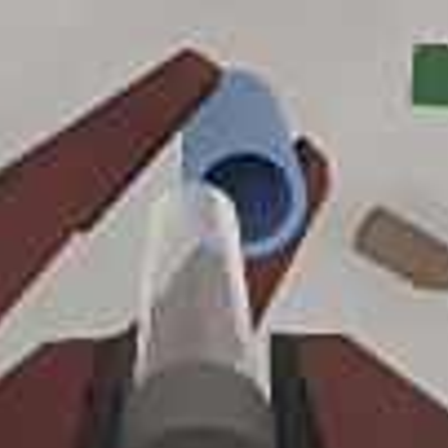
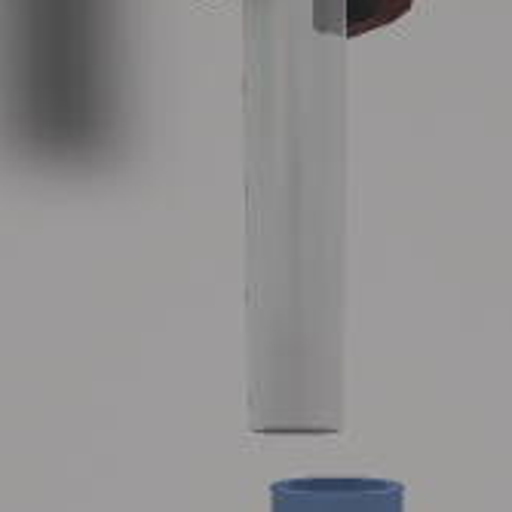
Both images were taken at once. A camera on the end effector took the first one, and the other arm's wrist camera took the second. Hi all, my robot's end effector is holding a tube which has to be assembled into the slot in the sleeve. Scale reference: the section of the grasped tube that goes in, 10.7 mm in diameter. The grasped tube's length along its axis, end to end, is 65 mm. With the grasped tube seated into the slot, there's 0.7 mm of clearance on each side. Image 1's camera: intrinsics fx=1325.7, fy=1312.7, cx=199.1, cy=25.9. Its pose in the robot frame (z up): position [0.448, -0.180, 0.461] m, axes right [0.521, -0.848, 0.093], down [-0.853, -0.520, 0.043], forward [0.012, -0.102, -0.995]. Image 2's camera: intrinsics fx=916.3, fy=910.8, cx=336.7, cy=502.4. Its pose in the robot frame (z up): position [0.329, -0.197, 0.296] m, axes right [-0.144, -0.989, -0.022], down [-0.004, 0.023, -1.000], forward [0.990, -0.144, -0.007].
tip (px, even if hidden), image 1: (192, 222)
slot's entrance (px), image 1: (244, 198)
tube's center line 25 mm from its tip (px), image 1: (194, 300)
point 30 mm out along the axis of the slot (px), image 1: (257, 286)
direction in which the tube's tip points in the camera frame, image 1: [-0.01, -0.17, 0.98]
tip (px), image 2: (296, 431)
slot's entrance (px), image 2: (337, 485)
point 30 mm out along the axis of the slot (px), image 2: (337, 219)
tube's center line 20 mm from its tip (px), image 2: (295, 244)
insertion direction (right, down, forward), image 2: [0.00, 0.99, 0.16]
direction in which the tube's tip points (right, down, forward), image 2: [0.00, 0.99, 0.16]
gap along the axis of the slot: 6.7 mm
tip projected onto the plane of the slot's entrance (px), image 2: (297, 491)
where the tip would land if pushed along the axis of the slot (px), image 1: (192, 205)
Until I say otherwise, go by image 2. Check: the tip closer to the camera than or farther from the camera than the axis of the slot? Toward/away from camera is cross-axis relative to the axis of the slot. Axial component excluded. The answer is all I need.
closer
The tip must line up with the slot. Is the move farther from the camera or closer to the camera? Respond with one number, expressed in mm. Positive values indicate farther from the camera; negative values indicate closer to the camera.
4.8
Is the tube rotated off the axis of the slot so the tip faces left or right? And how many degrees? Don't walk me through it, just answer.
0°
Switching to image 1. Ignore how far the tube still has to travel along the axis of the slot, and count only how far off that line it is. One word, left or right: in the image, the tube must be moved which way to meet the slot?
right
